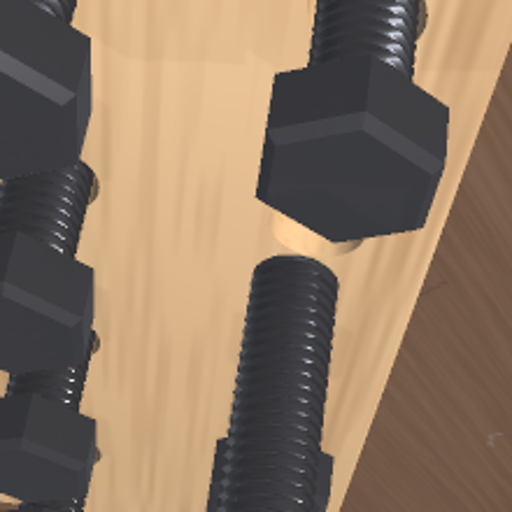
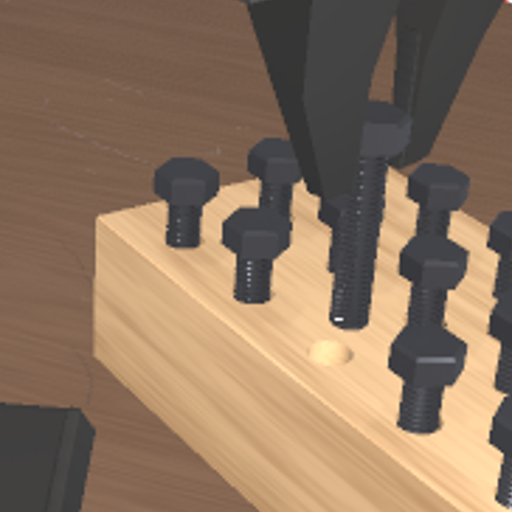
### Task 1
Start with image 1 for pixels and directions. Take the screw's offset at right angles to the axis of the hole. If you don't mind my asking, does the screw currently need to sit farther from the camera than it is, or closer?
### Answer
farther

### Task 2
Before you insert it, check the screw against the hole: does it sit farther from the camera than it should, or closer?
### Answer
Closer

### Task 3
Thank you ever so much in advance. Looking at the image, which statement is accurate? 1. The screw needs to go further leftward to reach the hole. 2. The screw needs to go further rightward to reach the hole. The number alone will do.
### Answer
2

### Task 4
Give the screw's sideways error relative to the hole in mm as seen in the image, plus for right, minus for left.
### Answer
-1.4 mm
